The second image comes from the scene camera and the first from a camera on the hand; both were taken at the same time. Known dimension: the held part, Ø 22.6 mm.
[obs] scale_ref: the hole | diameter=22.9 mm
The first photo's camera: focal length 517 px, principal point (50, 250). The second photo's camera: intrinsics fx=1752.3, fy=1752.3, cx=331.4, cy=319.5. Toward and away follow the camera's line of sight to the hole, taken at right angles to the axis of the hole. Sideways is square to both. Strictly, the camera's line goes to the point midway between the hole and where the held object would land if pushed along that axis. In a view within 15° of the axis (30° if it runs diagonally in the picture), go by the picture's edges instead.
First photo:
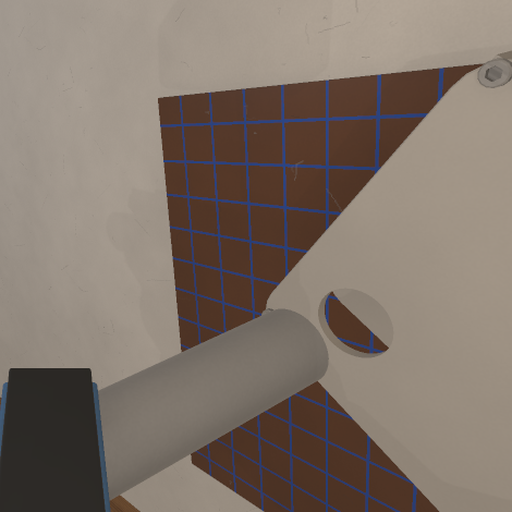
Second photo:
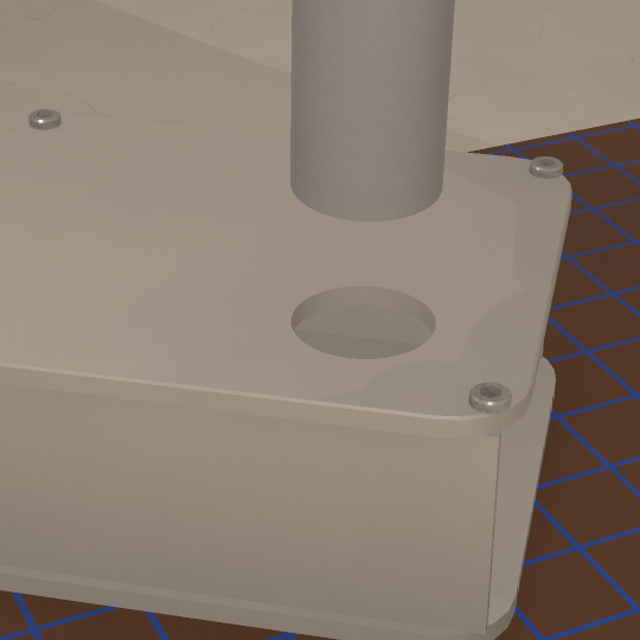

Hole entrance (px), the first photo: (353, 323)
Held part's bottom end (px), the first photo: (292, 345)
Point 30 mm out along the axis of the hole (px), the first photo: (295, 361)
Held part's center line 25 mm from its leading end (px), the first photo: (230, 377)
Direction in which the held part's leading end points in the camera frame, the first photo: [0.86, -0.26, 0.43]
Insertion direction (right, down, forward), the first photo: [0.83, -0.29, 0.48]
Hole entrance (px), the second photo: (363, 321)
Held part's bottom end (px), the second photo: (366, 182)
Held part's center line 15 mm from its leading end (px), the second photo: (369, 91)
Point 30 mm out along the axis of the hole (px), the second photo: (367, 147)
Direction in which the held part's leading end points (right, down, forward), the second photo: [-0.02, 0.83, 0.56]
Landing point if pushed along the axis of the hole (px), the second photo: (363, 334)
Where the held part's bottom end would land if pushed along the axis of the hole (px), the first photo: (342, 314)
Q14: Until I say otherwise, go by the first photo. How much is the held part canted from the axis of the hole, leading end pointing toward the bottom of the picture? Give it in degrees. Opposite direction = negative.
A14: +3.3
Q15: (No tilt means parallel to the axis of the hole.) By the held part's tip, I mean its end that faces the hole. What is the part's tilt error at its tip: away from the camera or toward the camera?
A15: The tip is off by 1.9° toward the camera.
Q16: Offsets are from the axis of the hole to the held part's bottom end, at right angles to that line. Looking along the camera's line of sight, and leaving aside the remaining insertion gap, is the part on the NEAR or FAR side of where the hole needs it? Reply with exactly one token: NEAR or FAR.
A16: FAR
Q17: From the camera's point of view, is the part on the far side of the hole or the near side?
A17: The far side
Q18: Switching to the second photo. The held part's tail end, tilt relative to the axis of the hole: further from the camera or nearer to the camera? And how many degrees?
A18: 3.7 degrees nearer
